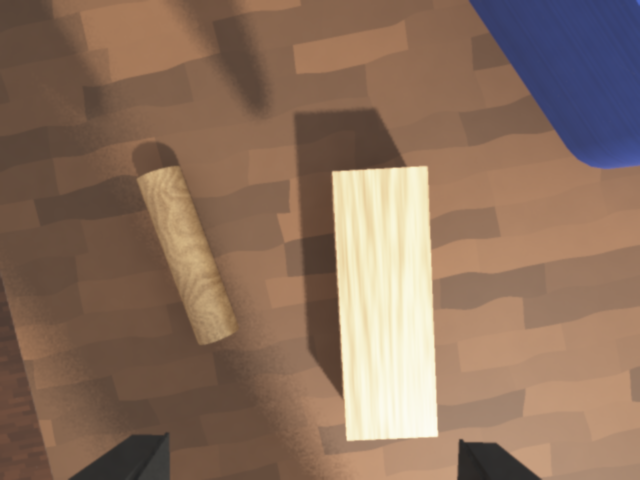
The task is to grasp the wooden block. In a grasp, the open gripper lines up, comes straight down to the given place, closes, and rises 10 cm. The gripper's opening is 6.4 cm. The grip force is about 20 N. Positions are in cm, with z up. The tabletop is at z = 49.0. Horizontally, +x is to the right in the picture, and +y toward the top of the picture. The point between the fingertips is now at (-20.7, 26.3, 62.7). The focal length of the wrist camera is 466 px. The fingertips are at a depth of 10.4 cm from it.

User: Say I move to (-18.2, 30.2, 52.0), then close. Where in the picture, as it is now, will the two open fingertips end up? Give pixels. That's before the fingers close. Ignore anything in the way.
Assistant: (302, 241) and (446, 243)

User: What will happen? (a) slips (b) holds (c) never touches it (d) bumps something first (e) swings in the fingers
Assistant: b

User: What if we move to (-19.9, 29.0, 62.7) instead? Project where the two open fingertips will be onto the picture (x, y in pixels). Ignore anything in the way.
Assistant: (200, 338) and (495, 344)

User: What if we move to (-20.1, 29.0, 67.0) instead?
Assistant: (92, 441) and (600, 452)
